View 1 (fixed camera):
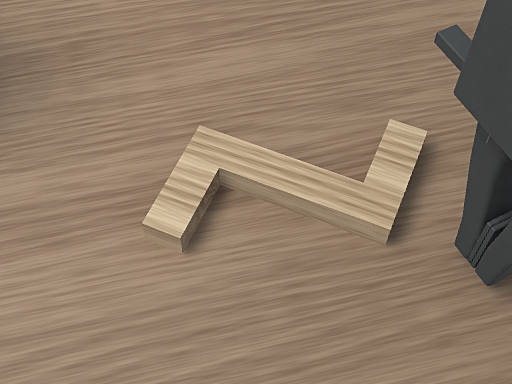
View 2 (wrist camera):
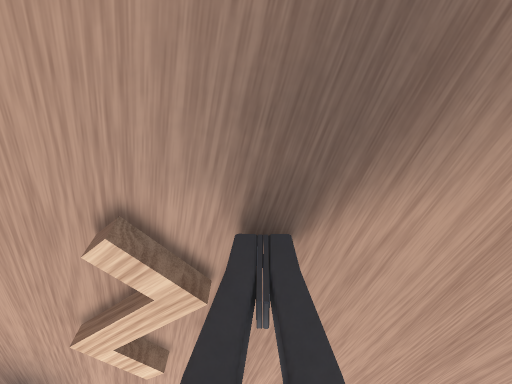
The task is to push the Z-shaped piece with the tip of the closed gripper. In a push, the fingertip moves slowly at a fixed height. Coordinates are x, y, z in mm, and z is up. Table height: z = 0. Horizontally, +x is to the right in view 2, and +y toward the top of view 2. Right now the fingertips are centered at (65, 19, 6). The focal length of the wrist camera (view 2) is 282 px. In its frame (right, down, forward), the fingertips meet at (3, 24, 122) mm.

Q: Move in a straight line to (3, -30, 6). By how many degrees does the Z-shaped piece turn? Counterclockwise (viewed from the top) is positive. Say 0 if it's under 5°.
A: 0
